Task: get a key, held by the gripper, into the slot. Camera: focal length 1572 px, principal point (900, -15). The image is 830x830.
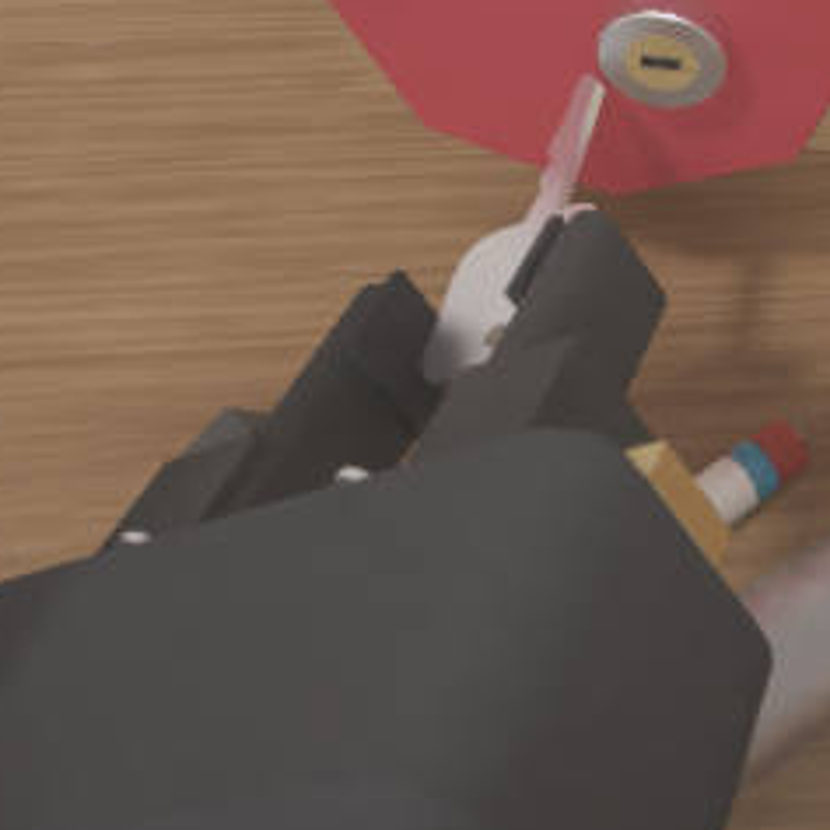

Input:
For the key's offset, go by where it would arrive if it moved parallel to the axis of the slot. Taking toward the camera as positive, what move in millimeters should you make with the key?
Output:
8.1 mm

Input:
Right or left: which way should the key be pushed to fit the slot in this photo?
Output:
It should be pushed to the right.

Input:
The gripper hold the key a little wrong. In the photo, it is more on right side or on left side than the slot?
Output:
Left side

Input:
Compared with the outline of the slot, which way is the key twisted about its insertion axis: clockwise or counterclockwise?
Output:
It's twisted counterclockwise.

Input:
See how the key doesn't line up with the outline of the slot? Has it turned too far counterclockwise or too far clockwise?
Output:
counterclockwise

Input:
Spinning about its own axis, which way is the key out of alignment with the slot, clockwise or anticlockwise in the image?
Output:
It's out anticlockwise.
